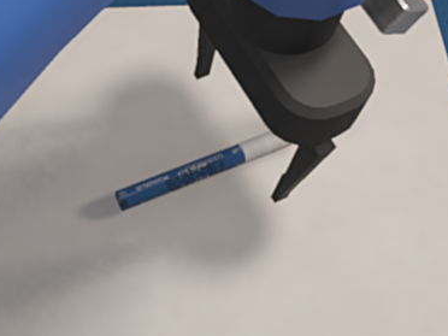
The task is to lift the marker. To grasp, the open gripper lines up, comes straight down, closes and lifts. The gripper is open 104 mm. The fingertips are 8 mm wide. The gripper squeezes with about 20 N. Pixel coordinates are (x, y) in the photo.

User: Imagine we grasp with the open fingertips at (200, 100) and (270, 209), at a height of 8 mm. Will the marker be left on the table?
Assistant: No
